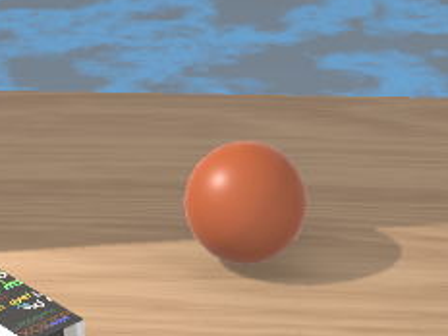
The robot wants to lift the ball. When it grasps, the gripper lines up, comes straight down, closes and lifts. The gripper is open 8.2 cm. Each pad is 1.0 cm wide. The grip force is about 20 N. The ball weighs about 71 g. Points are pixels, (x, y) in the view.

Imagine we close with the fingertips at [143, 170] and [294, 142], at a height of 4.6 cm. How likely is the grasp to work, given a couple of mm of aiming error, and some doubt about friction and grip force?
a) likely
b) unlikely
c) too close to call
b
